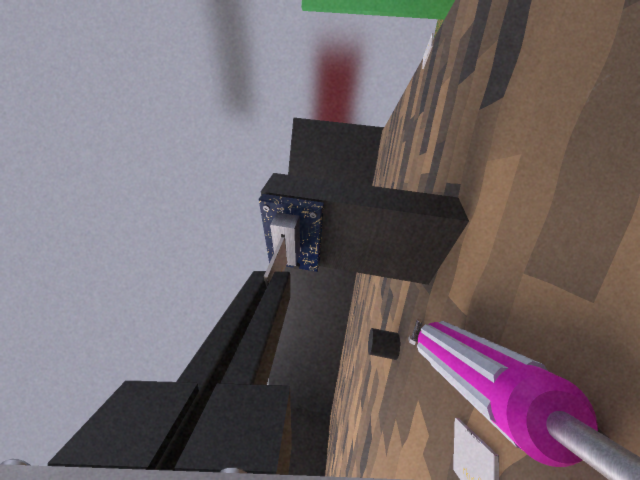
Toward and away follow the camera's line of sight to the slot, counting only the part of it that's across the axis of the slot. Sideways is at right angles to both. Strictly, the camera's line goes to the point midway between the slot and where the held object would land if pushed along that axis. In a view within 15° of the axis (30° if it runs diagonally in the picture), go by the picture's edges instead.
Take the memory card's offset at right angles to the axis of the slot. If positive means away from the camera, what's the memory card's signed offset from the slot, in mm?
-5.7 mm
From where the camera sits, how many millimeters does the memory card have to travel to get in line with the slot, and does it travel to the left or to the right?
1.2 mm, to the left
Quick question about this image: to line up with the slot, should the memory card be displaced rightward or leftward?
It should be displaced leftward.
